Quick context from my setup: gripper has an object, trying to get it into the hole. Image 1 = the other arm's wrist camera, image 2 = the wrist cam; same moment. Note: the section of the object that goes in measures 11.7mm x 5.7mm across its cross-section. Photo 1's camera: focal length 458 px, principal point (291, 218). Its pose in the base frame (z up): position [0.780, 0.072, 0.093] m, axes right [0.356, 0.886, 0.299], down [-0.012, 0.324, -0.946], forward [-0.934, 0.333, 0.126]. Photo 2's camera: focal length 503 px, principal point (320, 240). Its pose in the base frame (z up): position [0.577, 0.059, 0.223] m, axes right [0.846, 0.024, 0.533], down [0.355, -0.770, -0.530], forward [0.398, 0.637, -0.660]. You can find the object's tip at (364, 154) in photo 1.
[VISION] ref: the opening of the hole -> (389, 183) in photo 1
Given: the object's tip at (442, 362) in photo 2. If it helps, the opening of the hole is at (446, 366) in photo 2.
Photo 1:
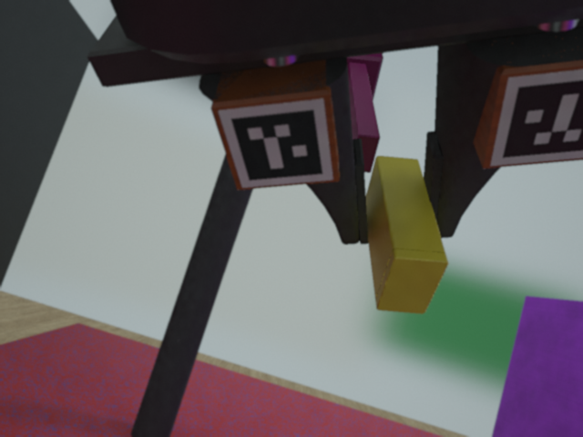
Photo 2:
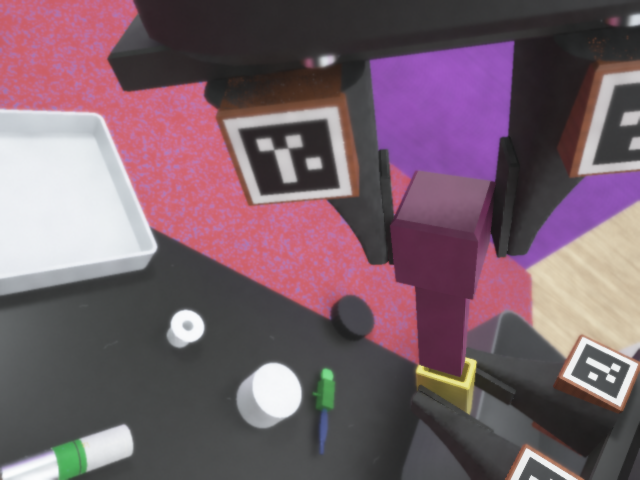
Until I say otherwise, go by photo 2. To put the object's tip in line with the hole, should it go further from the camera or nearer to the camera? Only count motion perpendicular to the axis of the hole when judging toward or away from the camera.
further
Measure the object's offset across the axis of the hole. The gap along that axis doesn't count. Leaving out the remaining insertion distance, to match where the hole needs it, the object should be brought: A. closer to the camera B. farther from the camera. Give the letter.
B
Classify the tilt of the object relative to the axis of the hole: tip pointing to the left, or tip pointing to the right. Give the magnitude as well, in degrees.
0 degrees
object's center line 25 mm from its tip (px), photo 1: (357, 107)
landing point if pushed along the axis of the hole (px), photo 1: (368, 181)
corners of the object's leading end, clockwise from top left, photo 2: (424, 348), (465, 360), (460, 377), (418, 365)
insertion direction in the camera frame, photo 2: [0.17, 0.67, 0.72]
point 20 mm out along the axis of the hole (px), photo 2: (446, 330)
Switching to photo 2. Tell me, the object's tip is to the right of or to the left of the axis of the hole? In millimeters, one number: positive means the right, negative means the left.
-1.2
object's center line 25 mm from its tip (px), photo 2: (442, 312)
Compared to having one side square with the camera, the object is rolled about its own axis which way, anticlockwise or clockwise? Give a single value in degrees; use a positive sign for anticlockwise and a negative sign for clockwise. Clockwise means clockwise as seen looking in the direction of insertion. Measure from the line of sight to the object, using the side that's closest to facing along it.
-14
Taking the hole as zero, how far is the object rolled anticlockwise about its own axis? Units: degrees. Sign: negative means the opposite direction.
1
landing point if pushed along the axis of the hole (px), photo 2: (441, 381)
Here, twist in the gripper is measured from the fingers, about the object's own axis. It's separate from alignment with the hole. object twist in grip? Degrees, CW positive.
+21°
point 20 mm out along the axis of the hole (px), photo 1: (380, 138)
